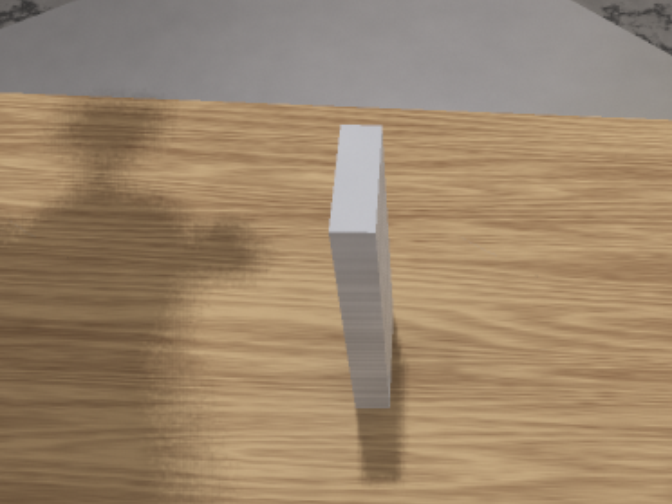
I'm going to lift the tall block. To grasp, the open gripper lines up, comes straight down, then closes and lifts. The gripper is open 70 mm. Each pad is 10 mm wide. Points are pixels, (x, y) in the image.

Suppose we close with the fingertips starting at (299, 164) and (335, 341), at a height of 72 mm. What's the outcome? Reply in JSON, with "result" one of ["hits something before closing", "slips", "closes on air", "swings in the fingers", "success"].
{"result": "slips"}
